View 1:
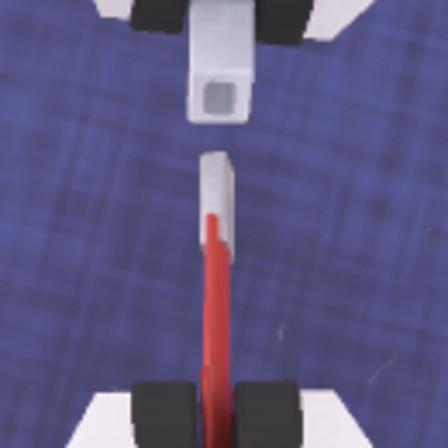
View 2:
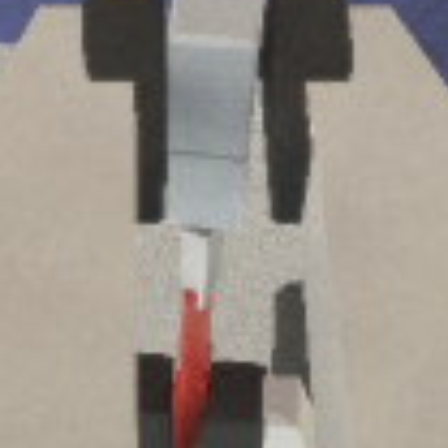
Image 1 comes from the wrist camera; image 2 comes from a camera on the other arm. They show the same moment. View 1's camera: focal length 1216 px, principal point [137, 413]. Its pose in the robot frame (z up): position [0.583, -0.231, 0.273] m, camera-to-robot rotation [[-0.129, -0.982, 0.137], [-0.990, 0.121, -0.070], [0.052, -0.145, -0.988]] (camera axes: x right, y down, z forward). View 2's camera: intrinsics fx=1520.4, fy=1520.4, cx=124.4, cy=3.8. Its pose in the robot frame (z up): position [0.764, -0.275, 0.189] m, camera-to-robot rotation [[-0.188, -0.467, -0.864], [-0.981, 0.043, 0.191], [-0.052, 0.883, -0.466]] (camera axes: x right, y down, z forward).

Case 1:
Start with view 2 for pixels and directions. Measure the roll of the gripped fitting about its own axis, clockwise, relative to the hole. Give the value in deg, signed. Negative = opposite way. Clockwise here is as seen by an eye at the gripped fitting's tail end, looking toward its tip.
-17
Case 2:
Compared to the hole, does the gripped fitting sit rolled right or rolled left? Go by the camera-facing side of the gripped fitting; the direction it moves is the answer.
Left
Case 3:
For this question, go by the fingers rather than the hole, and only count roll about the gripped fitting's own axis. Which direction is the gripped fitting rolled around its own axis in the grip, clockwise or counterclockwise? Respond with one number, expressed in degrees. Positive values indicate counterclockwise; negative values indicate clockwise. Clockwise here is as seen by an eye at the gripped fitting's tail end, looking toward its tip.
17
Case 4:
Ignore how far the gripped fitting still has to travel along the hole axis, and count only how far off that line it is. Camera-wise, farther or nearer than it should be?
Farther
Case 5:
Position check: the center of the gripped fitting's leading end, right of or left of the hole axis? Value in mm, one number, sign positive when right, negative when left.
0
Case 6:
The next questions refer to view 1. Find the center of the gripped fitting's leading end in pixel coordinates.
[218, 165]
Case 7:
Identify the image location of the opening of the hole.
[219, 98]
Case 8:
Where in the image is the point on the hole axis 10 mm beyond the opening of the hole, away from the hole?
[219, 169]
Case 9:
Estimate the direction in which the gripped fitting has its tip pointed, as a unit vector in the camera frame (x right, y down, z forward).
[0.03, -0.90, 0.43]
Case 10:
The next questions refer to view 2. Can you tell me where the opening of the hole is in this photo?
[204, 188]
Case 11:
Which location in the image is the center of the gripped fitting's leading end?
[203, 214]
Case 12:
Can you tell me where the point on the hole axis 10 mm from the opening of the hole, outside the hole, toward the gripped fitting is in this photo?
[200, 254]
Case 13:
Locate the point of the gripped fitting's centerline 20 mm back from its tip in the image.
[195, 331]
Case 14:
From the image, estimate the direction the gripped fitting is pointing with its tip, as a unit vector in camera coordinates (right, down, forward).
[0.01, -0.70, -0.71]
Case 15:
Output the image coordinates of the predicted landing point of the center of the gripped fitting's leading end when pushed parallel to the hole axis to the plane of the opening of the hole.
[207, 165]
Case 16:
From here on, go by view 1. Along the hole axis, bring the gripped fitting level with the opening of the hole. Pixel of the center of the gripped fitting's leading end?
[218, 113]
